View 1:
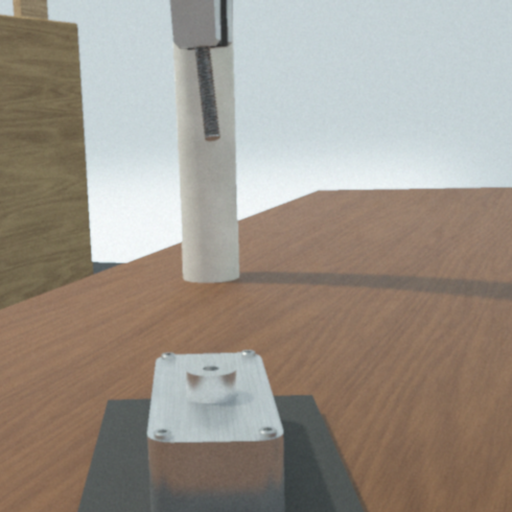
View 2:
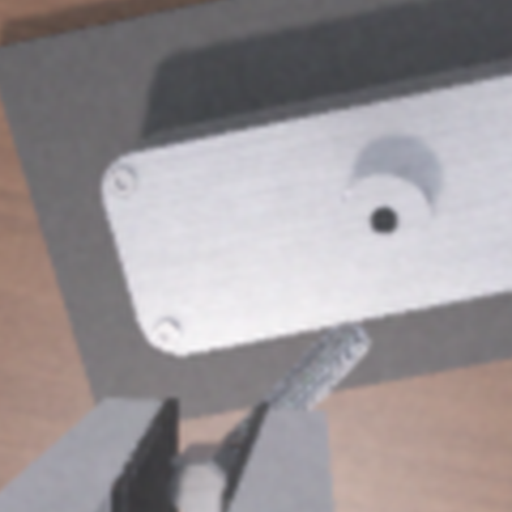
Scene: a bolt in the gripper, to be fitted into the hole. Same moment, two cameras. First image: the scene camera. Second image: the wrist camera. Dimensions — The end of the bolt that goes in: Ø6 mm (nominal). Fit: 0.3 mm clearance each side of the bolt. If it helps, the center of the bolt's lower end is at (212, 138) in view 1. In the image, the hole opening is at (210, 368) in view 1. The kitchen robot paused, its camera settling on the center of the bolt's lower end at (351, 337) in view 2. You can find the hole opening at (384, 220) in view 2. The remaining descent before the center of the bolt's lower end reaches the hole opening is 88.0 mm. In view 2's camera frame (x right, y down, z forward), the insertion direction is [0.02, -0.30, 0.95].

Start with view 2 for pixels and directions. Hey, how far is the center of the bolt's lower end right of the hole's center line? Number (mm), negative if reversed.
0.4
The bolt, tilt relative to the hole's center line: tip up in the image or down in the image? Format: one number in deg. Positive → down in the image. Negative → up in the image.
-8
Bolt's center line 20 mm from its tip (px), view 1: (206, 87)
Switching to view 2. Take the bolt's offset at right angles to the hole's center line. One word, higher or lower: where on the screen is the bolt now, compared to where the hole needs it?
higher
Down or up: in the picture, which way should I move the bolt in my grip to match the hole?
down
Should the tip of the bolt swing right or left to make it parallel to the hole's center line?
Left
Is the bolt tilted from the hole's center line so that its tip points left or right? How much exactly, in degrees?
19° right
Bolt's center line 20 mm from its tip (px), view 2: (290, 400)
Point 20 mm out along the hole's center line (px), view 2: (378, 244)
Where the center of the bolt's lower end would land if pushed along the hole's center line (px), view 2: (386, 203)
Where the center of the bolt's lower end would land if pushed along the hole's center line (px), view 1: (220, 369)
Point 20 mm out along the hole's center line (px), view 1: (209, 318)
